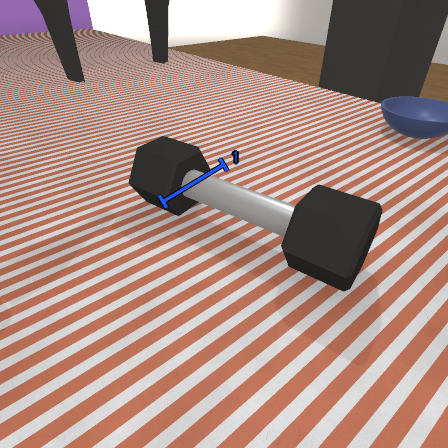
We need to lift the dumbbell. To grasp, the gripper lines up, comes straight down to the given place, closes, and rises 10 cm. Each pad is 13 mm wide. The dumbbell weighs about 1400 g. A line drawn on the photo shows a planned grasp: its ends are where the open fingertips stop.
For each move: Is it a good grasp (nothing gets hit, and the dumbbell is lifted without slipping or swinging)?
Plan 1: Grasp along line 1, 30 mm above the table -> No.
